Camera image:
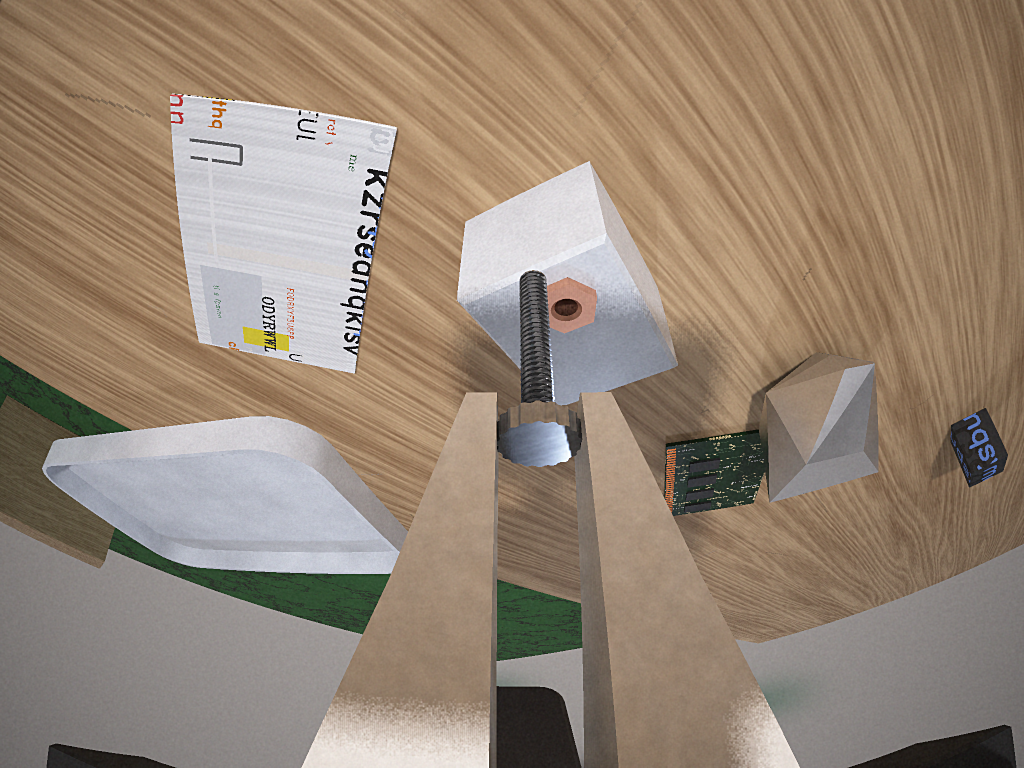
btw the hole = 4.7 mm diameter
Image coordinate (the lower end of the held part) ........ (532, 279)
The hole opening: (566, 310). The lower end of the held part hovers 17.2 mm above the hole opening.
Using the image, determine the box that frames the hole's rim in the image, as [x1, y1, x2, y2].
[554, 301, 578, 318]
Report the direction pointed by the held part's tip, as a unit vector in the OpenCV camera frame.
[0.00, -0.79, 0.62]
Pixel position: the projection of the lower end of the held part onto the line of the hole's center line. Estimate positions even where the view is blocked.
(573, 378)
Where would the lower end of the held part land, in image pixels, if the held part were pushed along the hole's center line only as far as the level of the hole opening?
(530, 213)
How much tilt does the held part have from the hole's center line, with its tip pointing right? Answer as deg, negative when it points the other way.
0
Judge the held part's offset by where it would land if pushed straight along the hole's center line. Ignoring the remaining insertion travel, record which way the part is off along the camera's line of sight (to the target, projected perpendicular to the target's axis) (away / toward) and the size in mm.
Toward, 23.2 mm
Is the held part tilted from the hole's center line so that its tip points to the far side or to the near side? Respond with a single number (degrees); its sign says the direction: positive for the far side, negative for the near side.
0
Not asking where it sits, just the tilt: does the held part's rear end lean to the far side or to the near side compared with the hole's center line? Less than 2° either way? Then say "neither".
neither
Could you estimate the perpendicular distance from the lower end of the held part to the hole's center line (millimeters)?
23.8 mm
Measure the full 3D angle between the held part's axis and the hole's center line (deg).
0°
